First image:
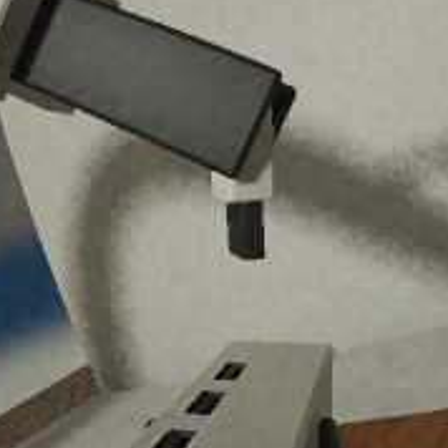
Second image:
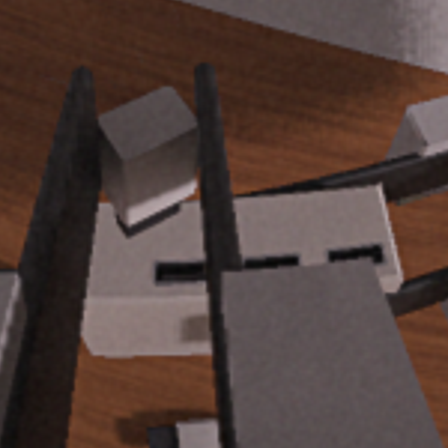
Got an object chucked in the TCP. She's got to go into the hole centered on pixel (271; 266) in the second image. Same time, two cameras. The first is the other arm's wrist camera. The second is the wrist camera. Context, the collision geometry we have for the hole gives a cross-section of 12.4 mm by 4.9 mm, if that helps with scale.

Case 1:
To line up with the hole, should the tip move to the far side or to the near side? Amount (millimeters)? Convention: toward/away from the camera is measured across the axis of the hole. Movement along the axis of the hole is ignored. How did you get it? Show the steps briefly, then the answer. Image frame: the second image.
The second image: tip at (148, 217), hole at (271, 266)
The first image: tip at (246, 255), hole at (206, 402)
Let g be the gap along the axis, d the offset away from the second image's camera, and s the offset to the right in the second image
s ≈ -25.2 mm
In the second image it looks 5.6 mm out along the axis: 0.39 g + 0.9 d + 0.18 s = 5.6
In the first image it looks 30.4 mm out along the axis: 0.94 g - 0.12 d - 0.33 s = 30.4
Solving: g = 23.6 mm, d = 1.0 mm
Final answer: Near side, 1.0 mm
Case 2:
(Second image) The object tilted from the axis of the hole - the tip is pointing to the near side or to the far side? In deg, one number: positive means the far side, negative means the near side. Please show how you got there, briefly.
Tip at (148, 217)
30 mm back along its center line: (147, 139)
If it were straight, that would be at (135, 135)
The difference has a component of 3.9 px to the near side
At about 5.07 px/mm, that's 3.9 / 5.07 = 0.8 mm
Its back end leans asin(0.8 / 30) = 2° that way, so its tip points to the far side
Final answer: +2
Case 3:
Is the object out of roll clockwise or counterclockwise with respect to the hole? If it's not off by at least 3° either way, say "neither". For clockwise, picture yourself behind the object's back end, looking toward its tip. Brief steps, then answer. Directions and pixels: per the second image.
Across its tip, its midline runs from (121, 230) to (174, 204)
Matched to the hole, that would run from (117, 217) to (179, 217)
So it's rolled about 30° counterclockwise
Final answer: Counterclockwise
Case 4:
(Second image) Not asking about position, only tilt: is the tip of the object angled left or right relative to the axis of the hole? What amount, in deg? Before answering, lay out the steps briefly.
Tip at (148, 217)
30 mm back along its center line: (147, 139)
If it were straight, that would be at (135, 135)
The difference has a component of 13.1 px right
At about 6.19 px/mm, that's 13.1 / 6.19 = 2.1 mm
Its back end leans asin(2.1 / 30) = 4° that way, so its tip points left
Final answer: Left, 4°
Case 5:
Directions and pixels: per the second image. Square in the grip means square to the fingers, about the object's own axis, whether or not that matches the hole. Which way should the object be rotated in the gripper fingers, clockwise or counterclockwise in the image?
Clockwise
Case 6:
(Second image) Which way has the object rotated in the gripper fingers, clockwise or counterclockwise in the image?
Counterclockwise
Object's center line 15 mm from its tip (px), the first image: (242, 185)
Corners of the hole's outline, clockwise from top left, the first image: (202, 390), (227, 392), (209, 415), (182, 413)
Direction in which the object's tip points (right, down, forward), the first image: [0.05, 0.99, 0.16]
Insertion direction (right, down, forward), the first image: [0.01, 1.00, 0.10]
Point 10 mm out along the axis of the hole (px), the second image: (274, 249)
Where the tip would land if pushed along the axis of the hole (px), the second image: (156, 263)
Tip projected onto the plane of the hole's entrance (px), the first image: (248, 363)
